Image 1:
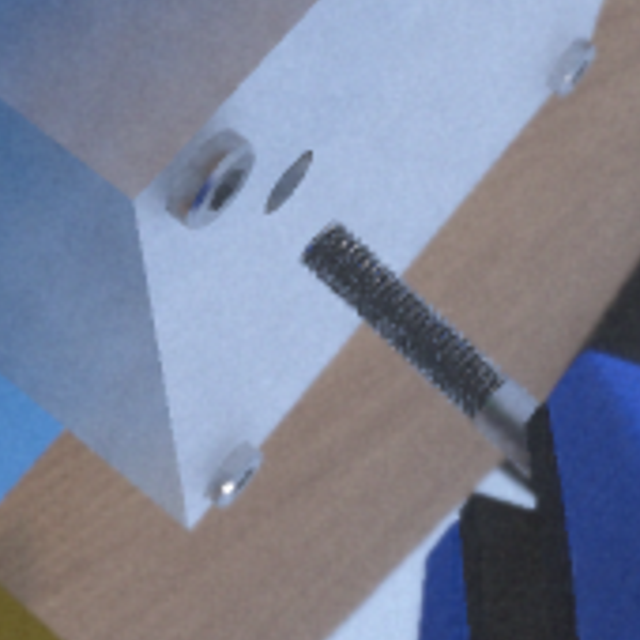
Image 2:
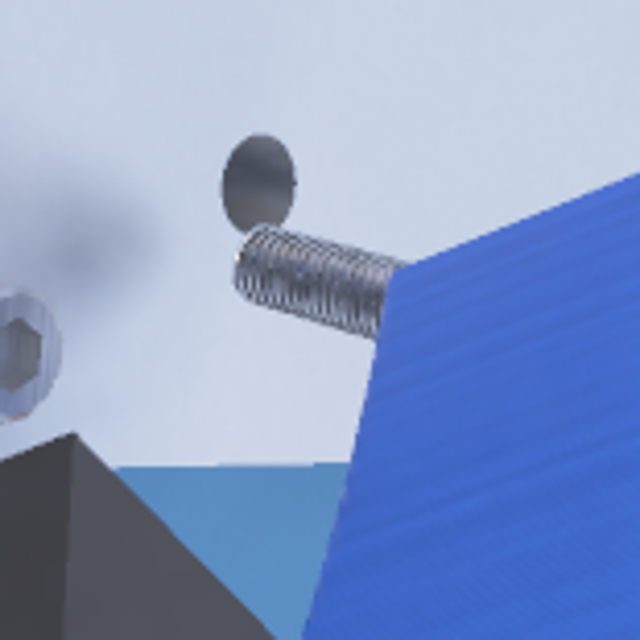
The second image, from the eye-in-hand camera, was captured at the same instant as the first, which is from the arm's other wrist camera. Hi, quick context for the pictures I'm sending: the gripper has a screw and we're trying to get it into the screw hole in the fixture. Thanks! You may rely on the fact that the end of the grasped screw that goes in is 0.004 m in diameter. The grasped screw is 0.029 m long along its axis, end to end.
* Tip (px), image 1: (319, 240)
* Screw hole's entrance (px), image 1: (288, 182)
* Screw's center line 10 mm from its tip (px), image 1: (431, 344)
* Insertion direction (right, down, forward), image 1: [-0.78, -0.55, 0.29]
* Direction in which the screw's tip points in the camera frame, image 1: [-0.71, -0.63, 0.32]
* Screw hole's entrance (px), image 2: (259, 185)
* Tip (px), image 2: (260, 263)
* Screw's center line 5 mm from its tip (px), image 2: (331, 284)
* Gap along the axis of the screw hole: 5.4 mm
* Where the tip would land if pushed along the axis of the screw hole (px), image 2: (186, 253)
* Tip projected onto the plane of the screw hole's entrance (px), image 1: (255, 192)

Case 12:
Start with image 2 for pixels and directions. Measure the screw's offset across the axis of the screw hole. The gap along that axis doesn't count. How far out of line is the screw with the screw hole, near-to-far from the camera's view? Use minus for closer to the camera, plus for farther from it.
-4.5 mm

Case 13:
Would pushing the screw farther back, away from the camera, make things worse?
No

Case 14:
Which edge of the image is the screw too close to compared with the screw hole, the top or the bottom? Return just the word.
bottom

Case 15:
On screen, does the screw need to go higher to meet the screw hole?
Yes

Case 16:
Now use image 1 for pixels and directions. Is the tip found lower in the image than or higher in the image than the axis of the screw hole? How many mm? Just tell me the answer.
1.9 mm lower

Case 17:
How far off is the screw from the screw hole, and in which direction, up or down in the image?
1.9 mm down
